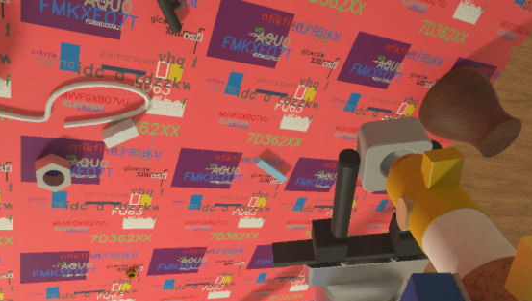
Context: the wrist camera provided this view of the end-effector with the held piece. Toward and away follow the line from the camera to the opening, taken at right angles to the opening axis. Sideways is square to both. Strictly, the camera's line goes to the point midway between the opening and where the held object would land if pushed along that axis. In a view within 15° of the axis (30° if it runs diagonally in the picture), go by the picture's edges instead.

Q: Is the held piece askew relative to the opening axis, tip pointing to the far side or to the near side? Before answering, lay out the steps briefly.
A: If it were straight, the held piece would be seen about 43° from end-on
It's seen about 38° from end-on
Its back end leans 43 - 38 = 5° to the near side, so its tip points to the far side
So: Far side
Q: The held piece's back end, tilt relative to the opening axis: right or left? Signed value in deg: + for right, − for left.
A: 7
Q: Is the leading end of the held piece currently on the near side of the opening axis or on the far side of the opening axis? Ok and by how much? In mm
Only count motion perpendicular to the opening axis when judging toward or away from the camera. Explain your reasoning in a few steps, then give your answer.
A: Tip at [407, 169], opening at [399, 164]
Gap along the axis ≈ 43.0 mm
Pushed straight in, it lands at [379, 108]
Its miss has a component of 58.5 px to the near side
Scale that way ≈ 1.69 px/mm
Offset = 58.5 / 1.69 = 34.6 mm
So: 34.6 mm to the near side
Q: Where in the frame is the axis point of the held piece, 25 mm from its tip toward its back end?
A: [435, 208]
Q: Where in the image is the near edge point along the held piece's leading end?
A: [400, 156]
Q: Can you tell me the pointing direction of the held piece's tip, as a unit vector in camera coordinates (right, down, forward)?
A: [-0.06, -0.61, 0.79]
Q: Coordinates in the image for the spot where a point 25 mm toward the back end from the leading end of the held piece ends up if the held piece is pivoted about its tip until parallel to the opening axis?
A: [428, 216]
